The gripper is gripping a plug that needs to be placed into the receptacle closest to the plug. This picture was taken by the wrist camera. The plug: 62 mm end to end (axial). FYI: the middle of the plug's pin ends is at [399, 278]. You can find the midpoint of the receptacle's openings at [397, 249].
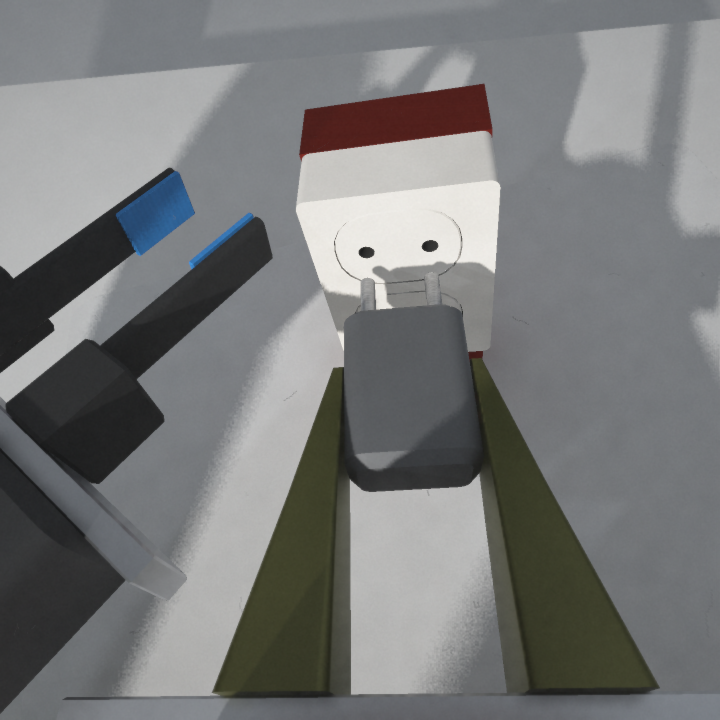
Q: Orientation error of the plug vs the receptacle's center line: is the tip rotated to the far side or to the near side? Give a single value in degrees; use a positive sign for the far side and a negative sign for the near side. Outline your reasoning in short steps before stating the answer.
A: If it were straight, the plug would be seen about 49° from end-on
It's seen about 49° from end-on
Its rear end leans 49 - 49 = 0°
Final answer: 0

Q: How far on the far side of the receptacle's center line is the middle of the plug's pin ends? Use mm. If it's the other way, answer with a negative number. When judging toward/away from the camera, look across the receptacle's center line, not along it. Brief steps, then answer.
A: Tip at [399, 278], receptacle at [397, 249]
Gap along the axis ≈ 7.3 mm
Pushed straight in, it lands at [398, 260]
Its miss has a component of 11.3 px to the far side
Scale that way ≈ 2.32 px/mm
Offset = 11.3 / 2.32 = 4.9 mm
Final answer: 4.9

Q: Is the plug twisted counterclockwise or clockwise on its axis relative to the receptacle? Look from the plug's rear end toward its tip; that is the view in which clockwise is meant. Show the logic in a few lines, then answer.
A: Across its tip, its midline runs from [360, 282] to [438, 275]
Matched to the receptacle, that would run from [360, 283] to [438, 273]
So it's rolled about 3° clockwise
Final answer: clockwise

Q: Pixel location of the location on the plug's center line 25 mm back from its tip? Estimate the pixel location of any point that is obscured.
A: [404, 347]

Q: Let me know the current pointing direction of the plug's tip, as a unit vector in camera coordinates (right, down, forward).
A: [-0.02, -0.84, 0.54]

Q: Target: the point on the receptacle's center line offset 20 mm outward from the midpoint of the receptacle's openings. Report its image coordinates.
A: [399, 301]

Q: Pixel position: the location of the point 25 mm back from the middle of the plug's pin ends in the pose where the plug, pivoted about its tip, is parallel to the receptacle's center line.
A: [400, 348]

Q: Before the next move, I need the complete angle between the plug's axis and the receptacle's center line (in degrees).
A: 2

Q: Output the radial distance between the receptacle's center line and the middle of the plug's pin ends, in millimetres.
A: 4.9
